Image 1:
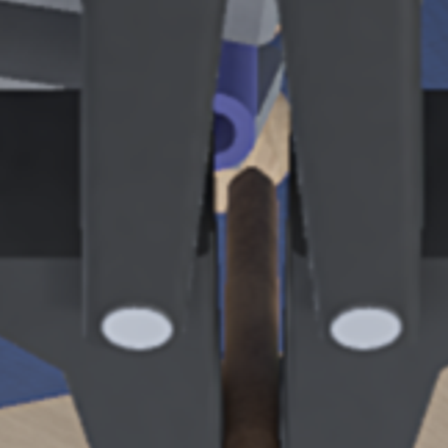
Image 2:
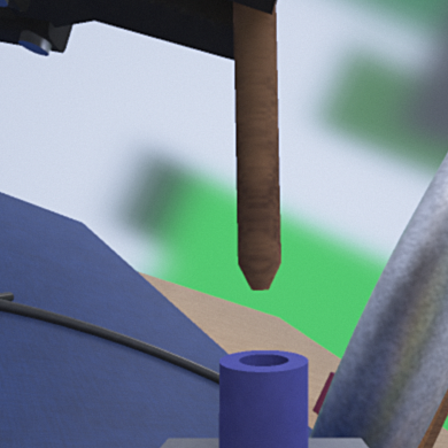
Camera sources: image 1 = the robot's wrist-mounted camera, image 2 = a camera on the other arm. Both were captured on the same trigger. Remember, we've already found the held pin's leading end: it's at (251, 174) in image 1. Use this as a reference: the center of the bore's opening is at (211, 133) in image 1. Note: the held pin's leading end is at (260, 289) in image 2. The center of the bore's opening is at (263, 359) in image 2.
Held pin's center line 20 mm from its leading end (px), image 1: (251, 294)
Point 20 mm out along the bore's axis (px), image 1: (205, 250)
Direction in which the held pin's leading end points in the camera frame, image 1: [0.00, -0.77, 0.64]
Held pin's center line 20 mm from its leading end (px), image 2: (256, 123)
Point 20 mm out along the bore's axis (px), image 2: (263, 177)
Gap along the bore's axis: 7.3 mm
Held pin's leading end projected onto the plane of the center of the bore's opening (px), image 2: (260, 350)
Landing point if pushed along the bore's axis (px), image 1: (252, 133)
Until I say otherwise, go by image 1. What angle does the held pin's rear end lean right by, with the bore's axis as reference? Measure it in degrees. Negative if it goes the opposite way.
1
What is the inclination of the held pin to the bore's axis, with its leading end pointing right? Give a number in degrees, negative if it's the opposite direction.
-1
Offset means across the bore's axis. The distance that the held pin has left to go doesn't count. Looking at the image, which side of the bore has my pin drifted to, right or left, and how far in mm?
Right, 4.4 mm
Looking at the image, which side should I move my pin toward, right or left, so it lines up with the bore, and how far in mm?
Left, 4.4 mm
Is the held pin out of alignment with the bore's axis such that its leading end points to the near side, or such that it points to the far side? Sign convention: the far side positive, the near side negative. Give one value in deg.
1
